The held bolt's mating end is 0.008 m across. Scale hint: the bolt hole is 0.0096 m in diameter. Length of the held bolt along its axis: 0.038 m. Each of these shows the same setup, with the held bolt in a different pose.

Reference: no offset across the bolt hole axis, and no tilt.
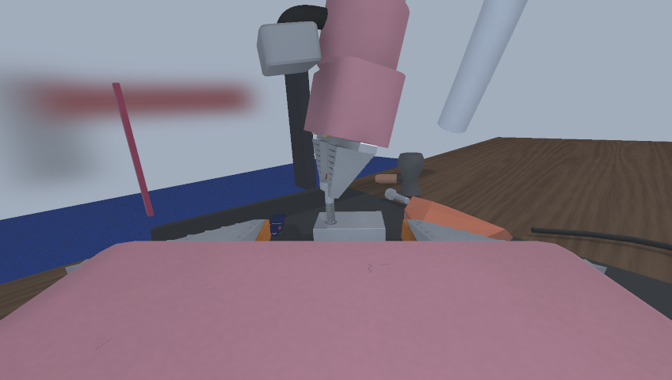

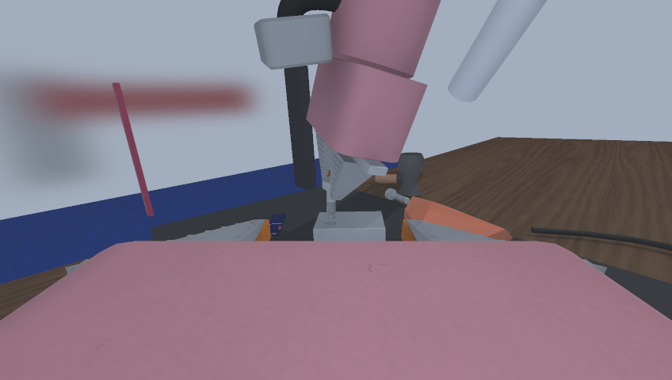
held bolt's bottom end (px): [331, 218]
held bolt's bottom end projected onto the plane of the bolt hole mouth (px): [331, 222]
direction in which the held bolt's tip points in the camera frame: [-0.02, 0.88, 0.47]

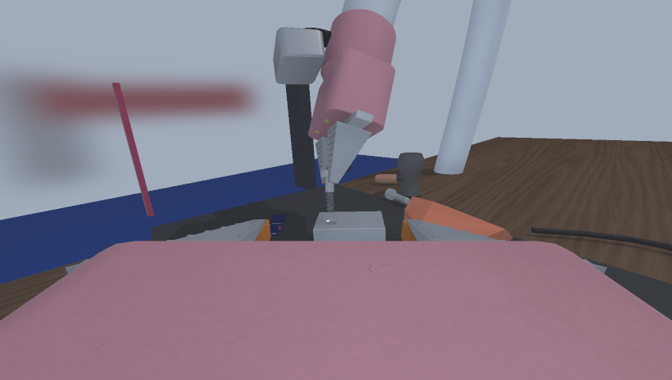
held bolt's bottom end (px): [330, 212]
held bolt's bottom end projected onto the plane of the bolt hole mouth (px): [331, 222]
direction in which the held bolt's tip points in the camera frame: [0.04, 1.00, -0.05]

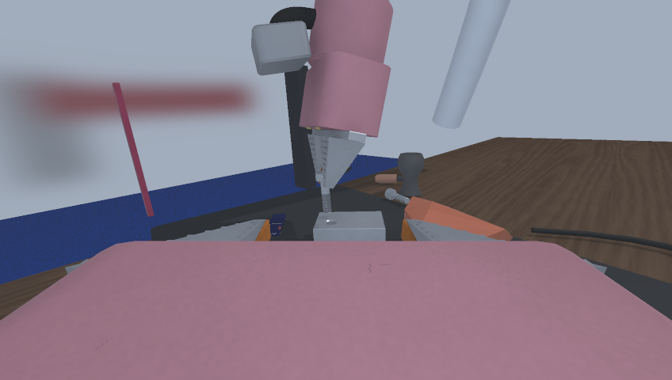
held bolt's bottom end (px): [327, 212]
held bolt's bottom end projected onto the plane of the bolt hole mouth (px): [327, 217]
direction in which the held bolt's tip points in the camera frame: [0.09, 0.96, 0.26]

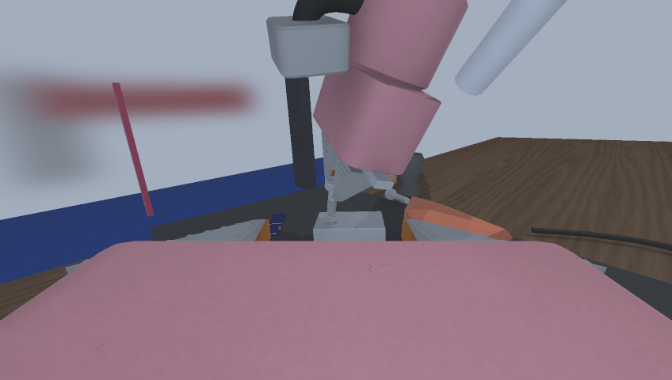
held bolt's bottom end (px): [331, 214]
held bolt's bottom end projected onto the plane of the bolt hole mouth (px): [331, 219]
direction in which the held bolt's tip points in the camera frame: [-0.08, 0.80, 0.59]

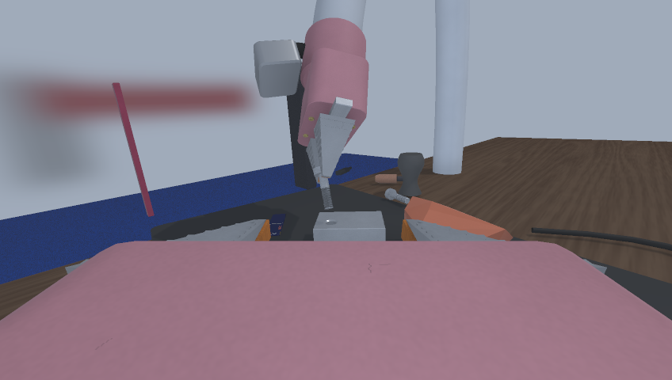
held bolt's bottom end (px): [329, 208]
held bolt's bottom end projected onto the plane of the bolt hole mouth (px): [329, 223]
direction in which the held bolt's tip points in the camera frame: [0.19, 0.96, -0.19]

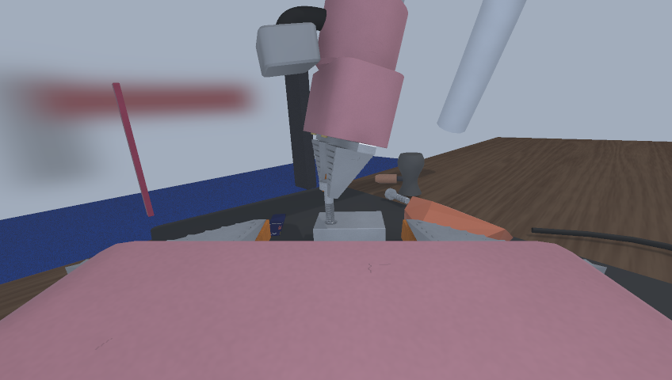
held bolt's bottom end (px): [330, 221]
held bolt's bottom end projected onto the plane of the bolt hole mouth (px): [330, 221]
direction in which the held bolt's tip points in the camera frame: [0.05, 0.96, 0.28]

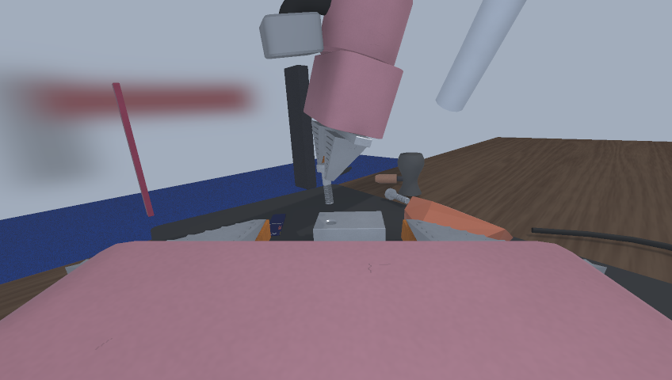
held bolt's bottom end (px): [329, 203]
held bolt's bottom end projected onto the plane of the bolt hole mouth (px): [330, 214]
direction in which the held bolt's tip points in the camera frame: [0.12, 0.97, 0.22]
